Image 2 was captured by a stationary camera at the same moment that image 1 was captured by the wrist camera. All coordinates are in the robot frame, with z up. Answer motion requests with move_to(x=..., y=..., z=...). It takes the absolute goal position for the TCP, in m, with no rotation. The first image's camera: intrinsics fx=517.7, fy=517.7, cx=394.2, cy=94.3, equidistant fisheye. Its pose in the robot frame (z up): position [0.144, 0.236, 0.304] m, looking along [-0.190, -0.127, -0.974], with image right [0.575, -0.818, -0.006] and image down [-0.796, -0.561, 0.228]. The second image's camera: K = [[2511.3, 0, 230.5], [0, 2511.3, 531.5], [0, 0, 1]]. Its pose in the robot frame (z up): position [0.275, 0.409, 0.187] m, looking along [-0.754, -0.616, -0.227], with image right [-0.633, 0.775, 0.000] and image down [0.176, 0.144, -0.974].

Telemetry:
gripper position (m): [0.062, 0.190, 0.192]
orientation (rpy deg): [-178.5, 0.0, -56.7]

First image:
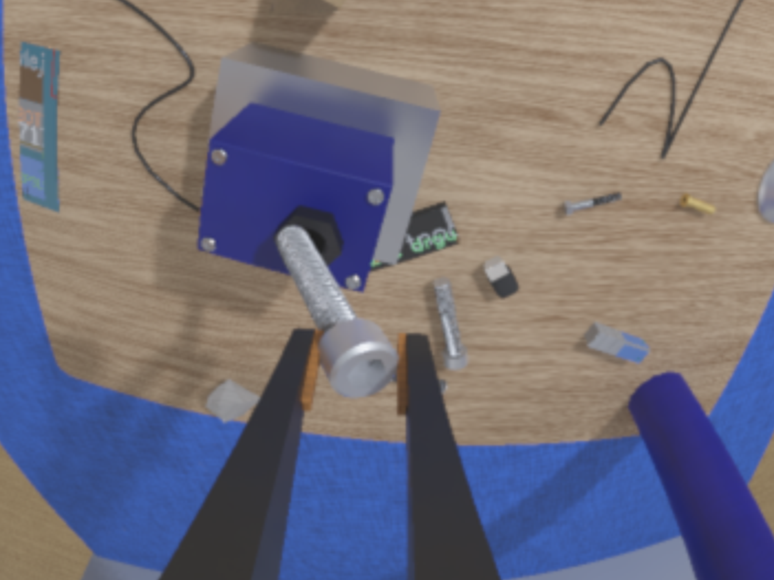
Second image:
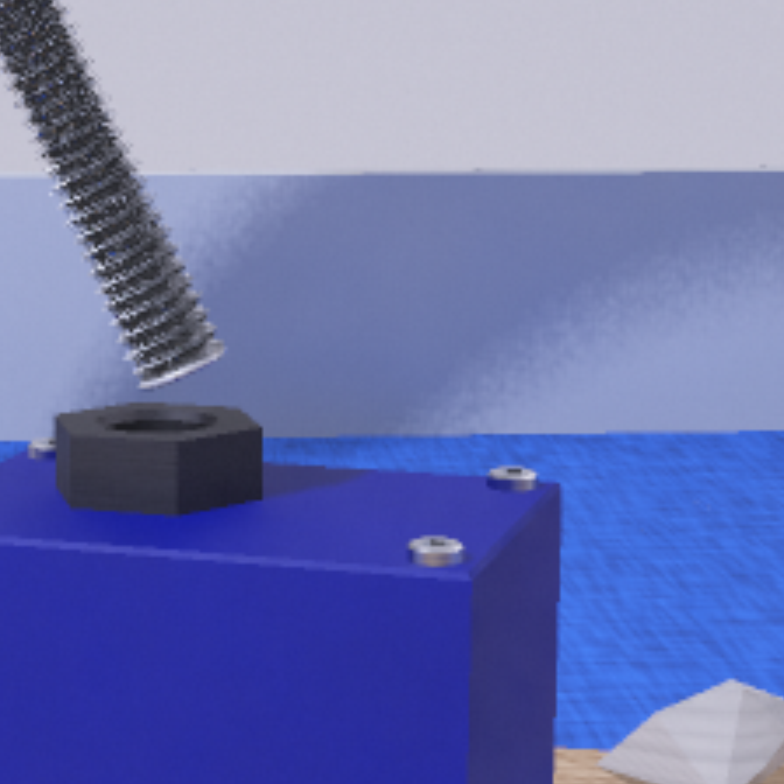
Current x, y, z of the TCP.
[0.062, 0.190, 0.192]
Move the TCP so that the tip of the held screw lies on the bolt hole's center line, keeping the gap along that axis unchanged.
move_to(x=0.059, y=0.183, z=0.192)
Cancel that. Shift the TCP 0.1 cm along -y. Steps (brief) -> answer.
Now at [0.062, 0.190, 0.192]
Move by [0.000, -0.001, 0.000]
x: 0.062 + 0.000 = 0.062
y: 0.190 - 0.001 = 0.189
z: 0.192 + 0.000 = 0.192
=> move_to(x=0.062, y=0.189, z=0.192)
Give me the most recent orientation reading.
[-178.5, 0.0, -56.7]
